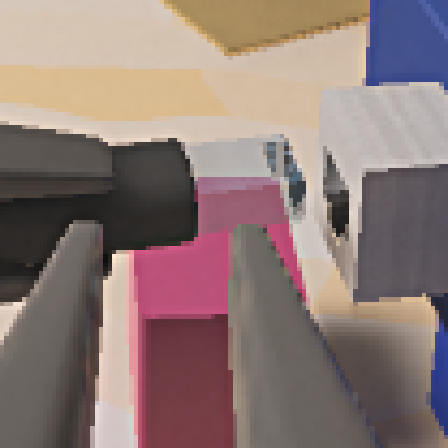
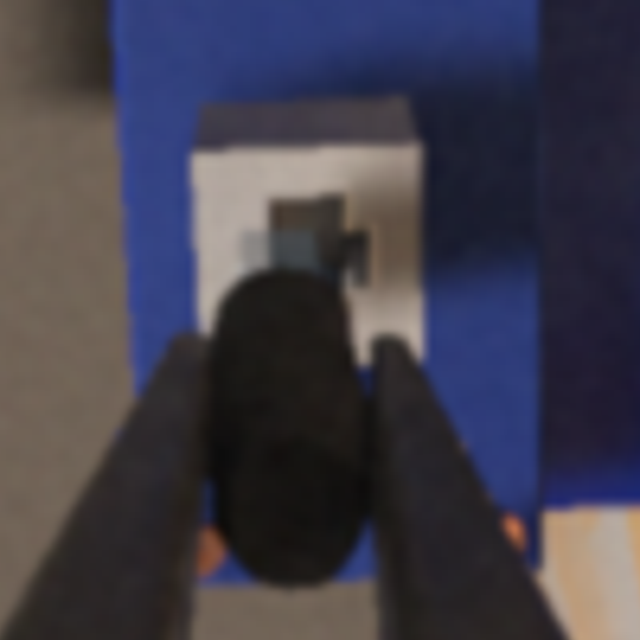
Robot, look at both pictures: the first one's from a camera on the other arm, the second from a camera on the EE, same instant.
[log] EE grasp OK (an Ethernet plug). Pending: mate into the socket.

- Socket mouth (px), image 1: (336, 193)
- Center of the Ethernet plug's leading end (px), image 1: (293, 176)
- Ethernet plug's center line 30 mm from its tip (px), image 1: (78, 203)
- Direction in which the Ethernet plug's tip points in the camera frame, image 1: [0.98, -0.10, 0.18]
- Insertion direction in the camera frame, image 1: [0.98, -0.06, 0.17]
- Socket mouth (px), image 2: (308, 259)
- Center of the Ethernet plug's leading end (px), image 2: (276, 289)
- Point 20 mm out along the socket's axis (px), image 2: (312, 342)
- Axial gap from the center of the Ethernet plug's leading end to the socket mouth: 6.1 mm
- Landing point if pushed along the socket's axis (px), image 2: (276, 266)
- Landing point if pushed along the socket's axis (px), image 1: (336, 172)
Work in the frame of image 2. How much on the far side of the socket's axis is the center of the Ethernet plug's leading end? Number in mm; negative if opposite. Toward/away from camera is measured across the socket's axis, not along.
0.6
